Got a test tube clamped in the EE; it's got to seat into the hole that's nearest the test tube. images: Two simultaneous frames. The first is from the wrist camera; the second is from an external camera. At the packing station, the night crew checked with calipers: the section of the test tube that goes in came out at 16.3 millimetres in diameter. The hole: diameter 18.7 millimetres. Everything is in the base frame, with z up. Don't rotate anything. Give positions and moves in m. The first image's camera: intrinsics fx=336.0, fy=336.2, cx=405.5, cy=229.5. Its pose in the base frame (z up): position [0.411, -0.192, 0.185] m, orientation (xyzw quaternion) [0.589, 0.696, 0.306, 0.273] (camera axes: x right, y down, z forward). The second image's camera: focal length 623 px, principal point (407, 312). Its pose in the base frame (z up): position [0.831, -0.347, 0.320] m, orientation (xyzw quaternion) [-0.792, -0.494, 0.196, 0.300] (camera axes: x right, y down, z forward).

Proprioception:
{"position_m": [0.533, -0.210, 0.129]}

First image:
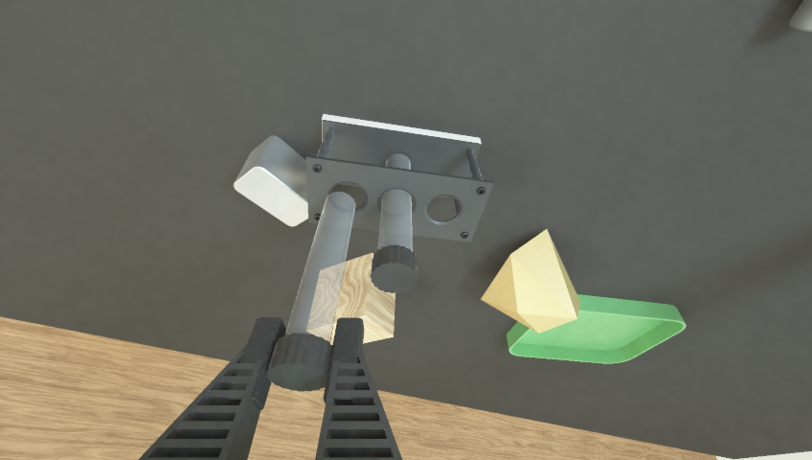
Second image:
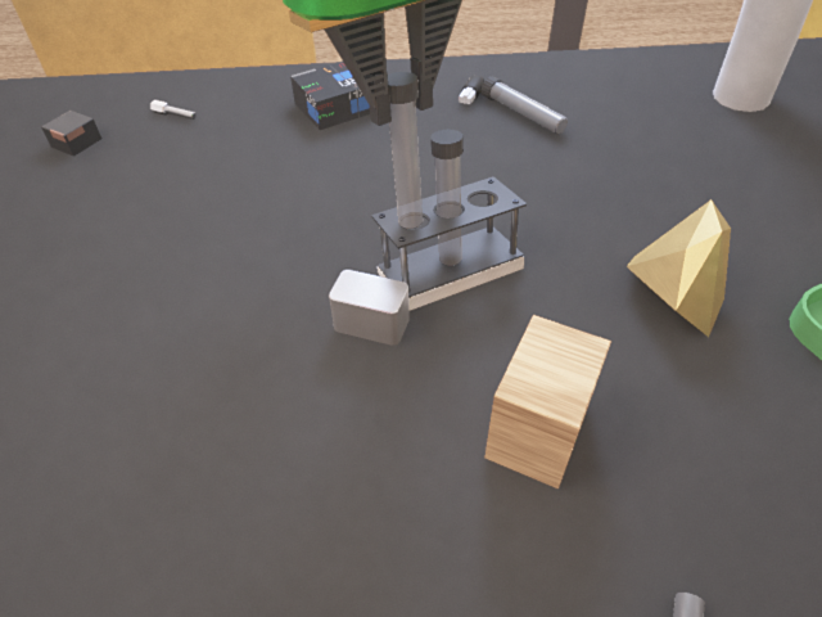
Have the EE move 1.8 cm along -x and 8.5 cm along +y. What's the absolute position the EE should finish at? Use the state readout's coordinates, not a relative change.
[0.515, -0.125, 0.129]
